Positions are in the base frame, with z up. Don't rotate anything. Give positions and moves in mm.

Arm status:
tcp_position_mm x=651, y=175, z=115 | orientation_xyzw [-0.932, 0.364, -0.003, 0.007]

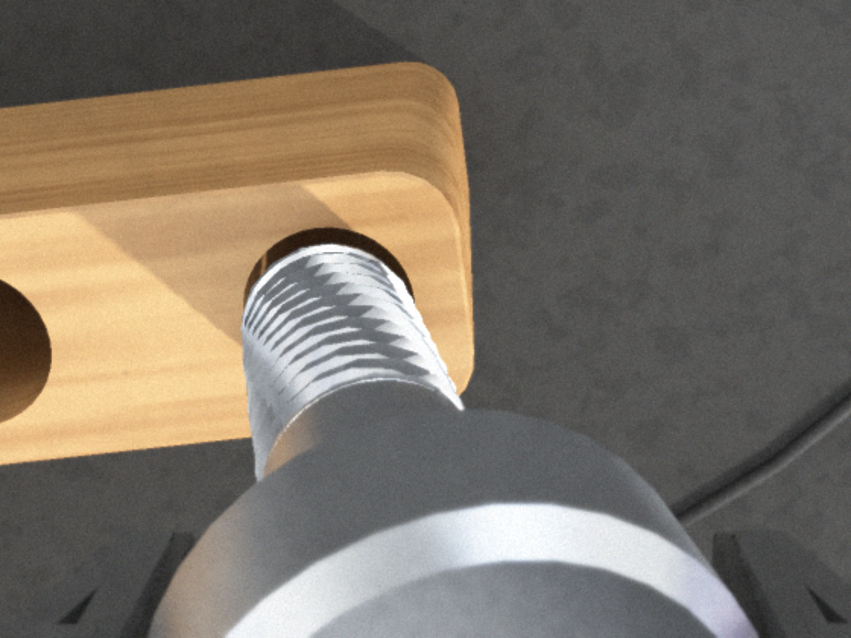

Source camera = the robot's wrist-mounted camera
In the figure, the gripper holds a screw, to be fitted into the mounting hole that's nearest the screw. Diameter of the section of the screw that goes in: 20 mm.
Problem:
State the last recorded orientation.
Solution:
[-0.932, 0.364, -0.003, 0.007]
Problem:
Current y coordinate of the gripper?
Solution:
175
